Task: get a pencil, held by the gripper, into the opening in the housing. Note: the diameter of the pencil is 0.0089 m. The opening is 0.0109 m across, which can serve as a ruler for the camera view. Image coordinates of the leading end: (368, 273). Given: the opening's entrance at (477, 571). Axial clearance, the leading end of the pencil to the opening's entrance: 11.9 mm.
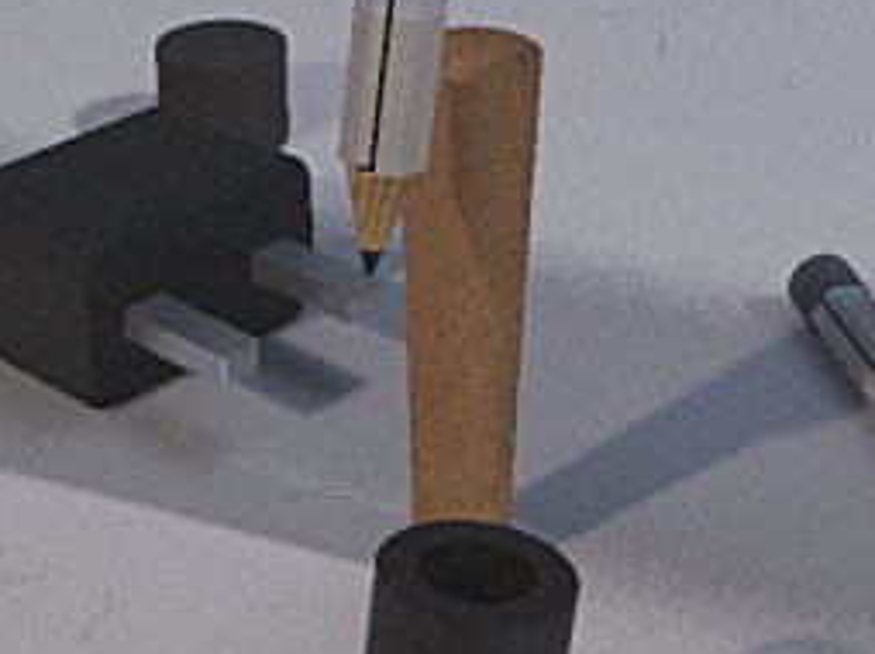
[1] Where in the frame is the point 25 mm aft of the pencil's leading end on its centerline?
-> (397, 32)
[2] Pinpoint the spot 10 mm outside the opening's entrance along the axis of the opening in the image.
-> (490, 475)
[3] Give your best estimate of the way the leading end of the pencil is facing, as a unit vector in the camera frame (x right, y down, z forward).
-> [-0.07, 0.91, 0.41]
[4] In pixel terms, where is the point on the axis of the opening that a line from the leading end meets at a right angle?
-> (493, 456)
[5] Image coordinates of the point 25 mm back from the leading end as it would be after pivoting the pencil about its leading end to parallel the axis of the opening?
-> (395, 37)
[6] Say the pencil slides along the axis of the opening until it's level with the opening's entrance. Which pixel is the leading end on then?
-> (357, 379)
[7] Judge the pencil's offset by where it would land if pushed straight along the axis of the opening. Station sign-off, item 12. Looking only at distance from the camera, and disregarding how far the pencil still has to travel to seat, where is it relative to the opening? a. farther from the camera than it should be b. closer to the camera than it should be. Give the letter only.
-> a
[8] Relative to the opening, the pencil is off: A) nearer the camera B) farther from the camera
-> B
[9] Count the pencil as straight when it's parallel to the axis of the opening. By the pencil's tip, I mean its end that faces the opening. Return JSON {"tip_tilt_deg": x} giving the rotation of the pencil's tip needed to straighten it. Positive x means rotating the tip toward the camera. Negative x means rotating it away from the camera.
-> {"tip_tilt_deg": -3}
